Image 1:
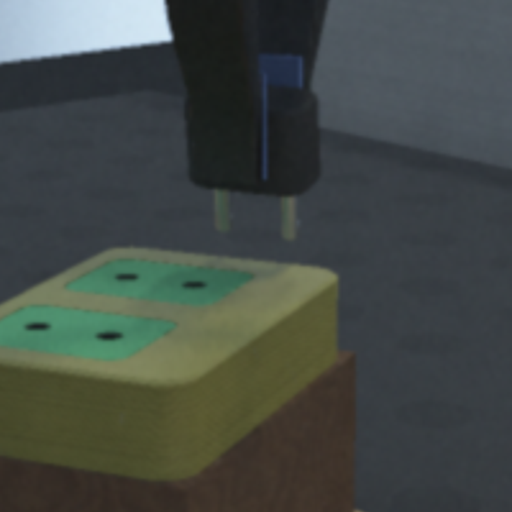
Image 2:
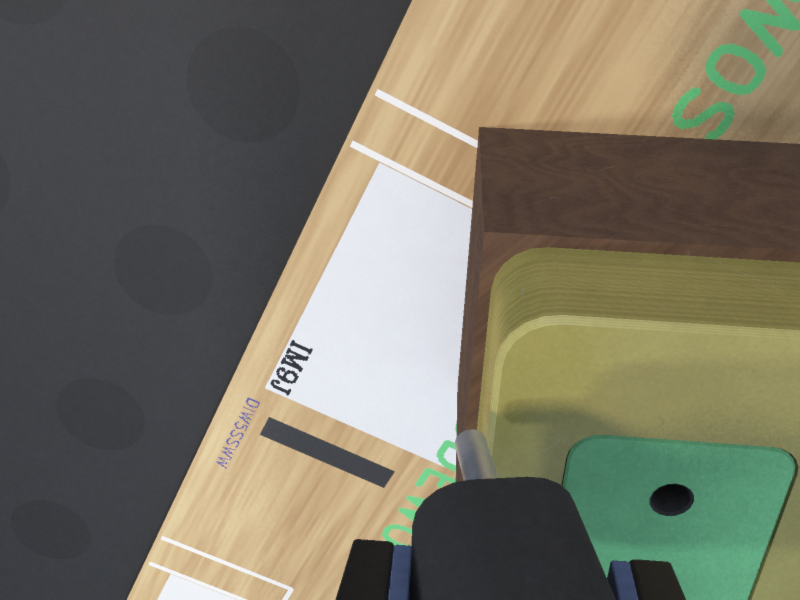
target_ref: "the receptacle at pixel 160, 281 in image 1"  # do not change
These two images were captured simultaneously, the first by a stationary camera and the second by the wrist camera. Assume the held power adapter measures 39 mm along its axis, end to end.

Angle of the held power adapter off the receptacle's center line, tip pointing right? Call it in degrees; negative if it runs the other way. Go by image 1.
3
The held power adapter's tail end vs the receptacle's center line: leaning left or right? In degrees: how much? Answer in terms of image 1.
left, 3 deg
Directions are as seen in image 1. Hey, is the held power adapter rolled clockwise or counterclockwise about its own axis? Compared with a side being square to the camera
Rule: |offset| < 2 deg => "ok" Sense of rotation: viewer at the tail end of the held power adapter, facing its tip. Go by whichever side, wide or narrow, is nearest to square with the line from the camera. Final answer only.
clockwise
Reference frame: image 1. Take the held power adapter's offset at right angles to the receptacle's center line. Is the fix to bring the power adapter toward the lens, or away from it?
Toward the lens, 23.1 mm.
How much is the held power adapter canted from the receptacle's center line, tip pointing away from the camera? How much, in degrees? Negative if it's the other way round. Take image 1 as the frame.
10
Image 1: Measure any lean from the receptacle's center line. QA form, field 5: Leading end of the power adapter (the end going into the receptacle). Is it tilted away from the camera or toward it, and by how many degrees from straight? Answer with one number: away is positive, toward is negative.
10°
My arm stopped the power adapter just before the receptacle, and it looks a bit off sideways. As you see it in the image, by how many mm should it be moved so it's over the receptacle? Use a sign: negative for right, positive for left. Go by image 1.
+25.5 mm
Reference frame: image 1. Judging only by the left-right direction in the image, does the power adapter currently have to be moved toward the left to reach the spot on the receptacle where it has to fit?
Yes
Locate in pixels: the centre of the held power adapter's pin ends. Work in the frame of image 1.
(257, 233)
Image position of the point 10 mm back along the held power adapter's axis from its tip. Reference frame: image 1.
(256, 199)
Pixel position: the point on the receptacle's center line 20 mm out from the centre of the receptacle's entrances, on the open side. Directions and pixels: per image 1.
(159, 204)
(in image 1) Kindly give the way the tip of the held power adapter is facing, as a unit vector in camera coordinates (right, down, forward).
[0.06, 0.93, 0.36]
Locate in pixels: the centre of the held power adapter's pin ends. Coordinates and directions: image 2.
(465, 492)
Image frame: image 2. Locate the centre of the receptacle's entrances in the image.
(659, 545)
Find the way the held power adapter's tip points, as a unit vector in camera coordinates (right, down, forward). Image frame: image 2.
[-0.10, -0.47, 0.88]
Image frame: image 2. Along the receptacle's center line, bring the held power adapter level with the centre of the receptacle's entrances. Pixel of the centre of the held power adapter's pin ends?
(465, 463)
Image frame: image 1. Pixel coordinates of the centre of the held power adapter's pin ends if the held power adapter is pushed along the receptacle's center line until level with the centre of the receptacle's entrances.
(258, 256)
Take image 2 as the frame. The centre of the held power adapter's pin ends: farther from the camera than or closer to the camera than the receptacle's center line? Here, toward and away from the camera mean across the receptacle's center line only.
closer
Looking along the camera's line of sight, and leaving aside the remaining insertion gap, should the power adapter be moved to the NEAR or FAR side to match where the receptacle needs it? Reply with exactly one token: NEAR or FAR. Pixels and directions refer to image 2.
FAR
